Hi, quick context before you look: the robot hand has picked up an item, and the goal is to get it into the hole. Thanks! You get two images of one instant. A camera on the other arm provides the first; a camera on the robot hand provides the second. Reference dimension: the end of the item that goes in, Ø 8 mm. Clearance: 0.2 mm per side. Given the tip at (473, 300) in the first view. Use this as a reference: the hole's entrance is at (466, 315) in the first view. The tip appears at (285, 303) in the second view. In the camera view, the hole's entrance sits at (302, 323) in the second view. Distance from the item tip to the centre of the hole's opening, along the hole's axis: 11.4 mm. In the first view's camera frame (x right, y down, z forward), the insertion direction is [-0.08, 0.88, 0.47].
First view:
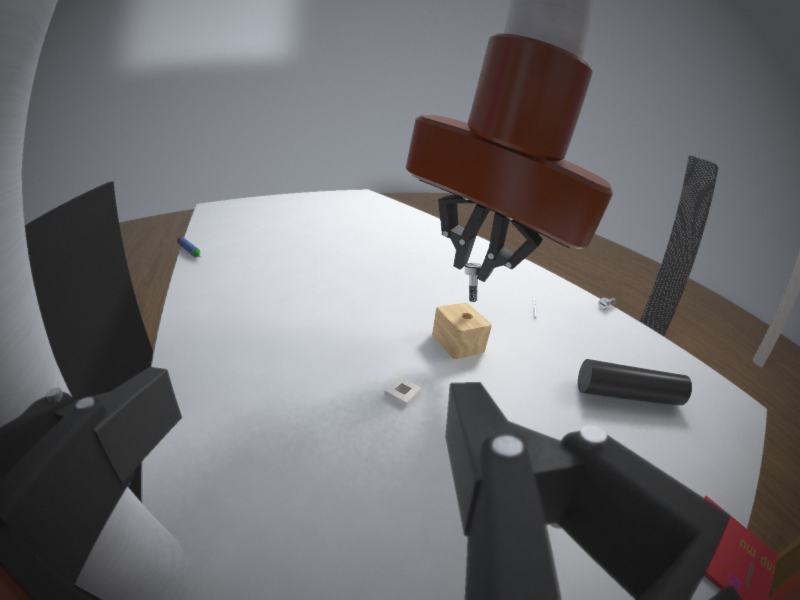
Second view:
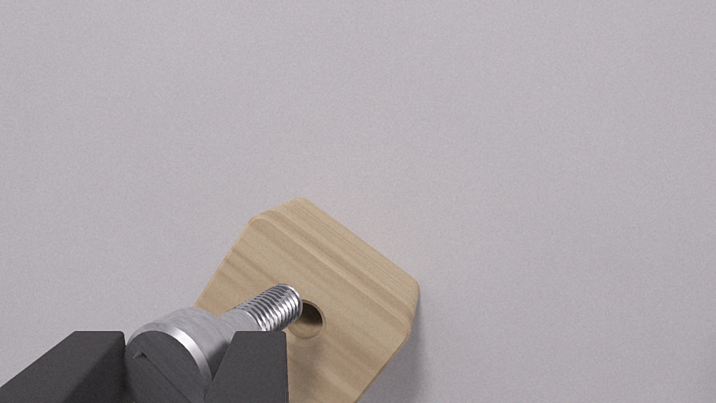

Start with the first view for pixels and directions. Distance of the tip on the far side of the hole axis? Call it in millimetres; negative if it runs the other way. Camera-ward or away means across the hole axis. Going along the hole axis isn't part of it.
+8.3
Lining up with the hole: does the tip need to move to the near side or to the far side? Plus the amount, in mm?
8.3 mm to the near side
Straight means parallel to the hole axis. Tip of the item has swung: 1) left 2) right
2
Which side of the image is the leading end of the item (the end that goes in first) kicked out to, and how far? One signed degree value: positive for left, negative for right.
-10°
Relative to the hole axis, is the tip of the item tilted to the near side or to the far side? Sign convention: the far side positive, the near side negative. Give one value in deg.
-3
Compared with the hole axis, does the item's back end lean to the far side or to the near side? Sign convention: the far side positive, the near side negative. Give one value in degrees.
+3
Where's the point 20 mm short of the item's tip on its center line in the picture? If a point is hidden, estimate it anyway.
(473, 278)
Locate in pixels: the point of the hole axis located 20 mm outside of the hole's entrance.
(471, 295)
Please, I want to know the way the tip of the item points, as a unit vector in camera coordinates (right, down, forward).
[0.07, 0.93, 0.37]
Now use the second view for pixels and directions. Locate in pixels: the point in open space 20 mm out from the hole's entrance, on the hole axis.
(268, 366)
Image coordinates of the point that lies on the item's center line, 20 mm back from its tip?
(219, 343)
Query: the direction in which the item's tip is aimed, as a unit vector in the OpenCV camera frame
[0.37, -0.13, 0.92]
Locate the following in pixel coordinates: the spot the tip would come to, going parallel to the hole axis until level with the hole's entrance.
(303, 284)
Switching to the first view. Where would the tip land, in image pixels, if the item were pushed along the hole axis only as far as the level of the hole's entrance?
(470, 312)
